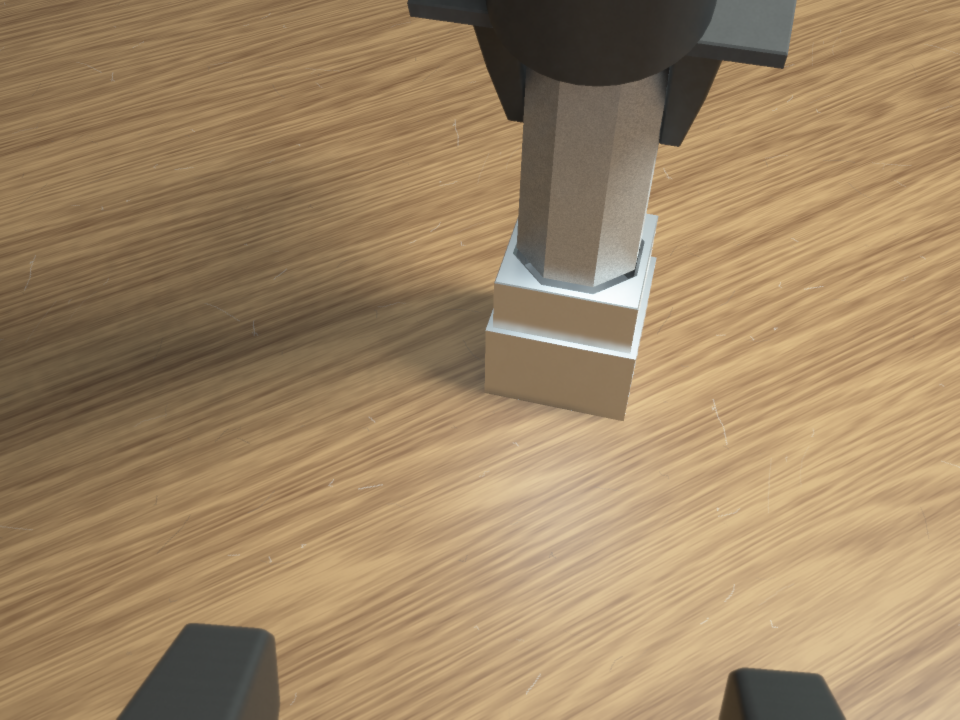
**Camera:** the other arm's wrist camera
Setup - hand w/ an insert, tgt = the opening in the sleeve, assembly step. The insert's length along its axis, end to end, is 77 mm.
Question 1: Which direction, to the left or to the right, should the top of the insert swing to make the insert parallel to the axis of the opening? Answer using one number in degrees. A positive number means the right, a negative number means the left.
0
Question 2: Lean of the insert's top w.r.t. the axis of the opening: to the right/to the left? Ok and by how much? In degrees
0 degrees
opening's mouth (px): [579, 247]
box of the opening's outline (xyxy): [517, 207, 640, 290]
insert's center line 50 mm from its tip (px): [595, 113]
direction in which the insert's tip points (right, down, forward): [-0.01, 0.66, 0.75]
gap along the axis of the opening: 2 mm
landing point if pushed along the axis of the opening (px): [579, 247]
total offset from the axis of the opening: 0 mm
